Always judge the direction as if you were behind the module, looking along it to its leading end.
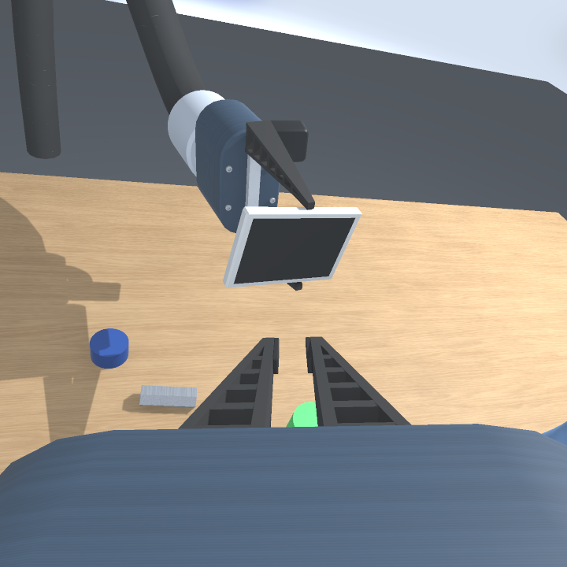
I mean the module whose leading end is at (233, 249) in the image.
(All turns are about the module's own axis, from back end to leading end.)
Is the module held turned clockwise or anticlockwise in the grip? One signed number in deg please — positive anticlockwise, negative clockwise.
5
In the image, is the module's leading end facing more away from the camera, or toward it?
Toward
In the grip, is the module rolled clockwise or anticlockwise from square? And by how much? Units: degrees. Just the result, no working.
5 degrees anticlockwise
